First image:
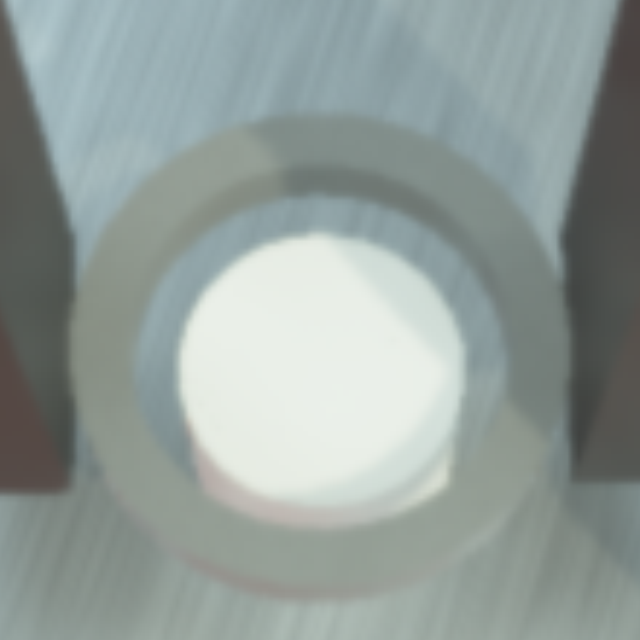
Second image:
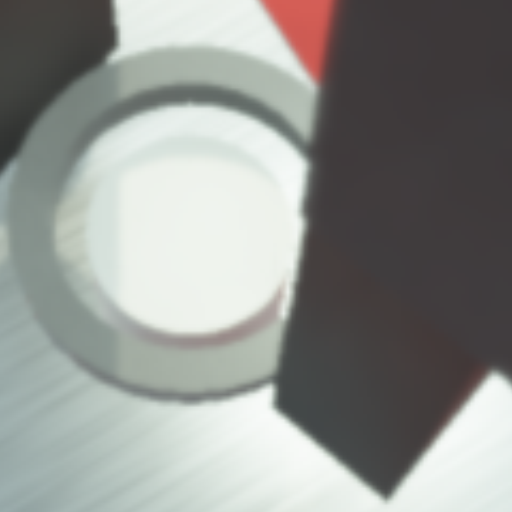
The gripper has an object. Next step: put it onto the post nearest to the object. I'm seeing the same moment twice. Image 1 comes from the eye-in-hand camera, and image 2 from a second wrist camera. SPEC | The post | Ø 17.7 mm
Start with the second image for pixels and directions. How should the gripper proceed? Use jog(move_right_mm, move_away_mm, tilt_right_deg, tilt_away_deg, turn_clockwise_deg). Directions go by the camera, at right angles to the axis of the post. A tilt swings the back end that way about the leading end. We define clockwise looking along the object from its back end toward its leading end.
jog(-0.1, 0.0, 0, 0, 0)
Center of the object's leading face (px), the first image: [321, 368]
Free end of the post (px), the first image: [322, 369]
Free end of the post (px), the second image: [190, 232]
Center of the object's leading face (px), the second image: [191, 232]
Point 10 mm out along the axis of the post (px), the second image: [189, 191]
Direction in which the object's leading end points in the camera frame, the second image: [-0.03, 0.26, 0.97]
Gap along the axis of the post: 0 mm
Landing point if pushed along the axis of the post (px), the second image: [191, 232]
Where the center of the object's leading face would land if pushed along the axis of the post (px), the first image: [321, 369]
